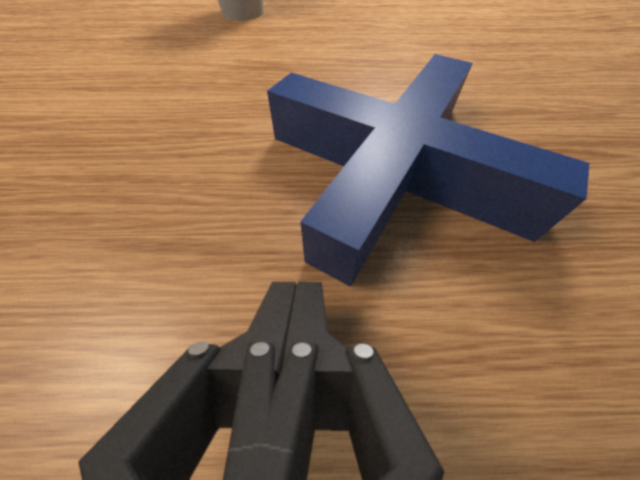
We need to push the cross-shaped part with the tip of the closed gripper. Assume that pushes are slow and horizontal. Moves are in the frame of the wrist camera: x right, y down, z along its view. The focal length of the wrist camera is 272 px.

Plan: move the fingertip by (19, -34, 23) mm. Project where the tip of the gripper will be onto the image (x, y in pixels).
(340, 221)

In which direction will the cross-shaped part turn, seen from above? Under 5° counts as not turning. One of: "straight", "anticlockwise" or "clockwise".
straight

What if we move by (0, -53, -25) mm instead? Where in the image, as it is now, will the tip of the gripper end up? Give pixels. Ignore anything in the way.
(290, 150)

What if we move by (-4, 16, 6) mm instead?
(287, 338)

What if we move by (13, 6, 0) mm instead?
(329, 320)
